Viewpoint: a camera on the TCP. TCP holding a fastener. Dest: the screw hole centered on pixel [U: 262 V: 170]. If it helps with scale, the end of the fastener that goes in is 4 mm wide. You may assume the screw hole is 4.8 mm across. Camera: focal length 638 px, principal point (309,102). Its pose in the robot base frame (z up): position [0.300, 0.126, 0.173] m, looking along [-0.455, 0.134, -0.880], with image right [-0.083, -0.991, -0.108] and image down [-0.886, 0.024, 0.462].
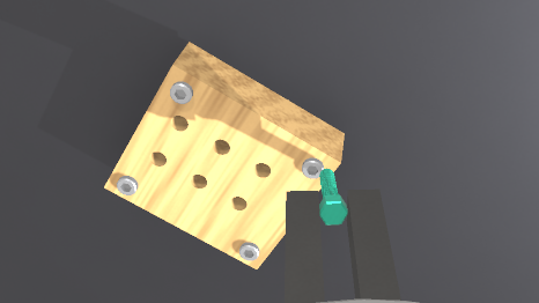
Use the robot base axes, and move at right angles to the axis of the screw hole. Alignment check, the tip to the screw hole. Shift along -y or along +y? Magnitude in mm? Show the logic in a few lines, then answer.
Move right ≈ -17.2 mm, along [-0.28, -0.96, 0.00]
Move farther from the camera ≈ 5.8 mm, along [-0.96, 0.28, 0.00]
y: -17.2 × -0.96 + 5.8 × 0.28 = 18.1 mm
So: +y, 18.1 mm

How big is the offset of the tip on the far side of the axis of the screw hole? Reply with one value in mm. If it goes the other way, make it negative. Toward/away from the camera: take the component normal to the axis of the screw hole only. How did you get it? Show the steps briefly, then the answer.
Tip at (326,174), screw hole at (262,170)
Gap along the axis ≈ 3.6 mm
Pushed straight in, it lands at (327,167)
Its miss has a component of 17.6 px closer to the camera
Scale that way ≈ 3.05 px/mm
Offset = 17.6 / 3.05 = 5.8 mm
So: -5.8

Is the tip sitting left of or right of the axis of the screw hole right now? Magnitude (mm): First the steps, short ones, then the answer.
Tip at (326,174), screw hole at (262,170)
Gap along the axis ≈ 3.6 mm
Pushed straight in, it lands at (327,167)
Its miss has a component of 63.2 px right
Scale that way ≈ 3.67 px/mm
Offset = 63.2 / 3.67 = 17.2 mm
So: Right, 17.2 mm

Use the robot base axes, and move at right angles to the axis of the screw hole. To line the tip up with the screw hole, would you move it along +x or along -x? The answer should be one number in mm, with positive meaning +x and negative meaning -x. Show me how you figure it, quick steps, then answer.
Move right ≈ -17.2 mm, along [-0.28, -0.96, 0.00]
Move farther from the camera ≈ 5.8 mm, along [-0.96, 0.28, 0.00]
x: -17.2 × -0.28 + 5.8 × -0.96 = -0.8 mm
So: -0.8

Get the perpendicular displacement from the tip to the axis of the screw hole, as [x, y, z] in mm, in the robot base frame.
[-0.7, 18.1, 0.0]

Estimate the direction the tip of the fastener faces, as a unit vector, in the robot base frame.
[-0.13, 0.17, -0.98]

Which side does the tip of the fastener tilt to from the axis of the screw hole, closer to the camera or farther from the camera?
Farther

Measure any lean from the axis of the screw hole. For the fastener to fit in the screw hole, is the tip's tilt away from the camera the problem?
Yes

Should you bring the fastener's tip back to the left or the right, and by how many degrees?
The right, 7°

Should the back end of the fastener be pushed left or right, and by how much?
Left, 7°

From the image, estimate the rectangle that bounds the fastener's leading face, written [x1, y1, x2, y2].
[319, 168, 334, 181]

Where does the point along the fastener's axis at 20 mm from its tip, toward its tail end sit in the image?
(333,212)

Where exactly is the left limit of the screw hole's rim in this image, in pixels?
(253,168)

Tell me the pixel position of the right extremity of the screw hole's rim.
(270,172)

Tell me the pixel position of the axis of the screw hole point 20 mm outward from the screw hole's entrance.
(248,215)

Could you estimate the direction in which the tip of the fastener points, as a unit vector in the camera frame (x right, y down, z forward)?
[-0.05, -0.33, 0.94]

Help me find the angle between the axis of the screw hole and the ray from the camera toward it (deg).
35°

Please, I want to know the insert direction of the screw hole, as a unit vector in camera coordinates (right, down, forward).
[0.11, -0.46, 0.88]

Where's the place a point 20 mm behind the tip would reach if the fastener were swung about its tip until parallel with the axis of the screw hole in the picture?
(319,222)

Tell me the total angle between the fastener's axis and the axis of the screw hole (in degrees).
12°
